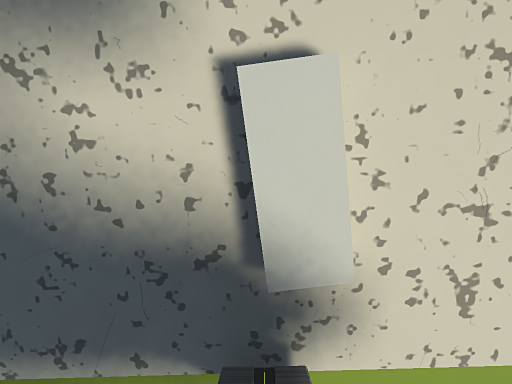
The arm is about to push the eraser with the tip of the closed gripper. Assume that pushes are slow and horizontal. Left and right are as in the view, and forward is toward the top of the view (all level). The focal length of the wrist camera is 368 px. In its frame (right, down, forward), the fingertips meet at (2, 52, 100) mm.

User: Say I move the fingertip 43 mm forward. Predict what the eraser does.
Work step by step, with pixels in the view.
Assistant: The push goes from (264, 382) to (266, 232).
In the view, it goes mostly up.
The center of mass is at (297, 177).
The push's line passes left of the center of mass.
Pushing up, left of the center of mass, turns it clockwise.
Answer: It slides, and turns clockwise by about 5° (seen from above).

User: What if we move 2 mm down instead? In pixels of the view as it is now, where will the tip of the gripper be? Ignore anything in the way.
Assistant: (264, 376)

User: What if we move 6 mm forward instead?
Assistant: (264, 362)
